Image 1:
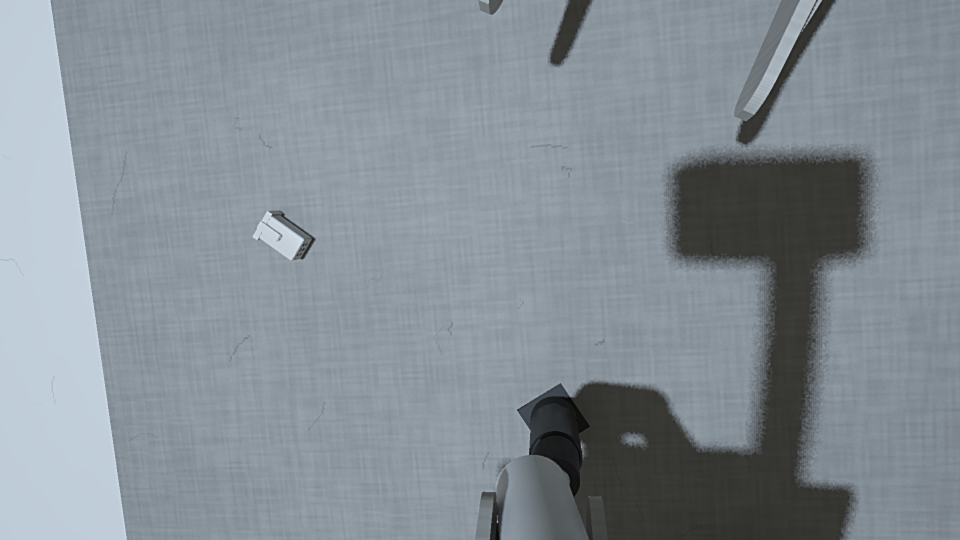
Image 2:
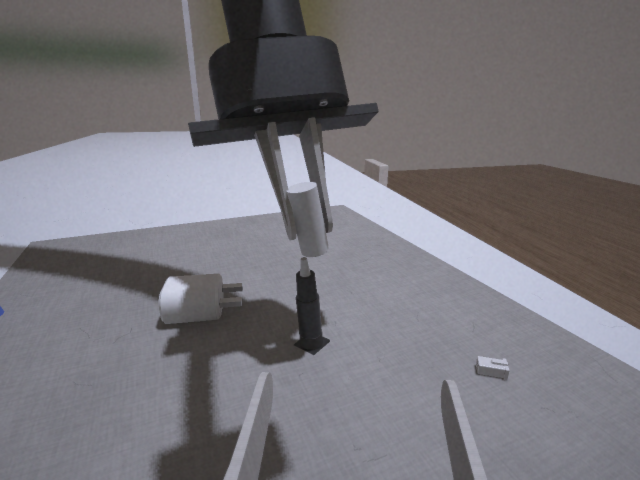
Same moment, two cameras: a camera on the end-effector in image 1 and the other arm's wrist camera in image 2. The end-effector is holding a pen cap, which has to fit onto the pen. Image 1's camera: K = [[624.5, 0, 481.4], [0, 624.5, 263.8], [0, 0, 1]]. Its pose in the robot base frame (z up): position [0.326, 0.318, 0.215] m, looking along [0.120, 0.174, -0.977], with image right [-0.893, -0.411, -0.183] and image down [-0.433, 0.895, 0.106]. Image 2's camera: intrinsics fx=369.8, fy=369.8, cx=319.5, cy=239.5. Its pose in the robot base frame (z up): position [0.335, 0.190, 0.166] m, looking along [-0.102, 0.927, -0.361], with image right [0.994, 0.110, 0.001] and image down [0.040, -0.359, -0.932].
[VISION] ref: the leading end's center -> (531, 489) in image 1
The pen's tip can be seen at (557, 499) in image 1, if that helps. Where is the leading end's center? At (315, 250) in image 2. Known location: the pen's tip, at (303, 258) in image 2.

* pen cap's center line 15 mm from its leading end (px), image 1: (539, 523)
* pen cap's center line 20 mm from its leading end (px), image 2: (308, 218)
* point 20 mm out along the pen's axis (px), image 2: (300, 227)
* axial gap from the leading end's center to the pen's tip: 6.3 mm
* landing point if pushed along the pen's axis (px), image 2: (315, 260)
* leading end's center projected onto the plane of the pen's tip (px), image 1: (532, 478)

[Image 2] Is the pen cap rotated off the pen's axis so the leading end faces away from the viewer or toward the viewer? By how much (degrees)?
0°

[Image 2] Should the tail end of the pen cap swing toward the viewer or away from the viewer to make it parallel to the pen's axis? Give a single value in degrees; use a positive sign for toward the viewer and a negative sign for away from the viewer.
0

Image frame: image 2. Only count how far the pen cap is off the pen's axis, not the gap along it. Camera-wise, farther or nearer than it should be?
Nearer

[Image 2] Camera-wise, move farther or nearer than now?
Farther

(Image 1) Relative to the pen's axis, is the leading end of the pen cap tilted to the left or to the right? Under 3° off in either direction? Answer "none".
left

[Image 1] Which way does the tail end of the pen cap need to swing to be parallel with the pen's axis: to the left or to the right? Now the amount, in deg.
7° left
